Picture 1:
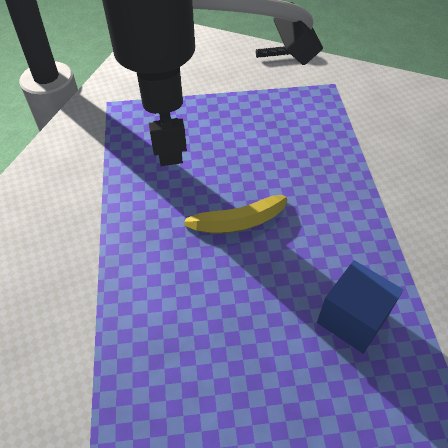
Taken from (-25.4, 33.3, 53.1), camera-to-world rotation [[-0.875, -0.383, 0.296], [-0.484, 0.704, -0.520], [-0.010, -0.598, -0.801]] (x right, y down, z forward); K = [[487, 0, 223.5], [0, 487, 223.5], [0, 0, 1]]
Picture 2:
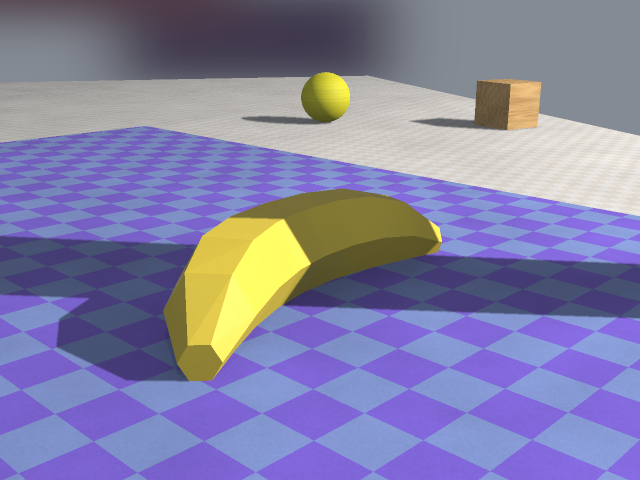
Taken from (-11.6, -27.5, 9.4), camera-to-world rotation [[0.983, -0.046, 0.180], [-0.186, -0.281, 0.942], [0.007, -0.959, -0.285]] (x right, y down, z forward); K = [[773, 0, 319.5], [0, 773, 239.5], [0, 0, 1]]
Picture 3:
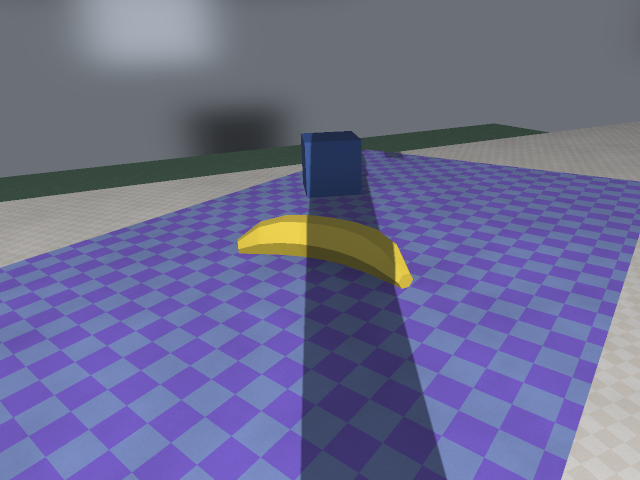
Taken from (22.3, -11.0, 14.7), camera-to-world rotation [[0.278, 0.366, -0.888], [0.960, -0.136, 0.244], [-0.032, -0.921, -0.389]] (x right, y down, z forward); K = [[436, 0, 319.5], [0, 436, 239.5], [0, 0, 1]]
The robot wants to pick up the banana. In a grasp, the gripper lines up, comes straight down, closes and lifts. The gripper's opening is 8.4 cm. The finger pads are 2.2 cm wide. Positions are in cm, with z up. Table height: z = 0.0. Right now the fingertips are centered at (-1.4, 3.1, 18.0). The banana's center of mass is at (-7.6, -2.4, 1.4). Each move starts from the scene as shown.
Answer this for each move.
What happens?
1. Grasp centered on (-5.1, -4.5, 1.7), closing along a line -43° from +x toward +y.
A finger hits the banana on the way in.
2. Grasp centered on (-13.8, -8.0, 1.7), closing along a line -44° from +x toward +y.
The fingers miss it, and close on air.
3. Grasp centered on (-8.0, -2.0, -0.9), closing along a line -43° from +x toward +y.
A finger hits the table on the way in.
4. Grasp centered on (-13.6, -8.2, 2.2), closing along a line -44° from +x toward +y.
The fingers miss it, and close on air.
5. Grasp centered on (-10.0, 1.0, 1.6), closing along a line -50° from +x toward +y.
A finger hits the banana on the way in.
